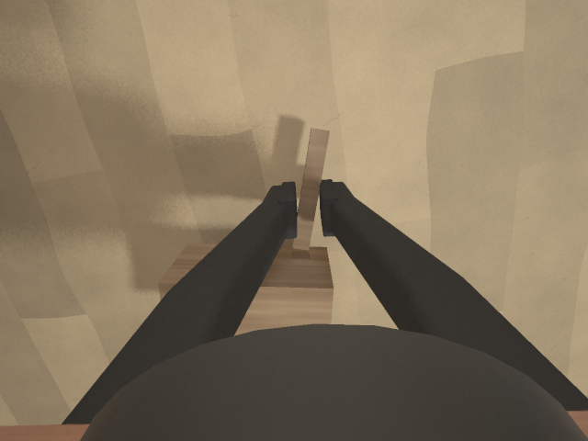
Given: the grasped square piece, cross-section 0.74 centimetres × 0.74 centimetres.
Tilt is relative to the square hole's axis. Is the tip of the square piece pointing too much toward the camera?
Yes
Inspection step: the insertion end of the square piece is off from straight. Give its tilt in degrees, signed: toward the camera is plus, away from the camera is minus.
4°
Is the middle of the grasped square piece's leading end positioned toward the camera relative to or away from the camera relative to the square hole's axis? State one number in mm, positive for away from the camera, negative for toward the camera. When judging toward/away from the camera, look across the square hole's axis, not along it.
0.7
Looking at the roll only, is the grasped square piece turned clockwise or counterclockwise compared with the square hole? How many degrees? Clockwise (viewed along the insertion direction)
Can't tell exactly from this view: probably between 22° clockwise and 7° counterclockwise. A closer look or another angle would help.
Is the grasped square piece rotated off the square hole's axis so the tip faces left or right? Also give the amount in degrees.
Left, 7°
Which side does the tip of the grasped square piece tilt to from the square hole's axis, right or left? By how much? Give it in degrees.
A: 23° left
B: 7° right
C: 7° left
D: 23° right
C
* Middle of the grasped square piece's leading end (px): [300, 246]
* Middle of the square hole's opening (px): [300, 254]
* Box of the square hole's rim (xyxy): [291, 250, 309, 258]
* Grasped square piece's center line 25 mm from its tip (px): [309, 192]
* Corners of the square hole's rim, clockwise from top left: [292, 250], [308, 251], [309, 258], [291, 258]
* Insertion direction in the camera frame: [-0.02, 0.94, 0.35]
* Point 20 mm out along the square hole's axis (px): [301, 213]
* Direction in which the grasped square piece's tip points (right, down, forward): [-0.15, 0.95, 0.28]
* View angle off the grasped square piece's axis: 69°
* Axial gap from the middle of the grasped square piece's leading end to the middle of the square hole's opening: 4.0 mm
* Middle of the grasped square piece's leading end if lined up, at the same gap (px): [300, 246]
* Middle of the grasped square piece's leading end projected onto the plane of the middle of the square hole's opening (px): [300, 254]
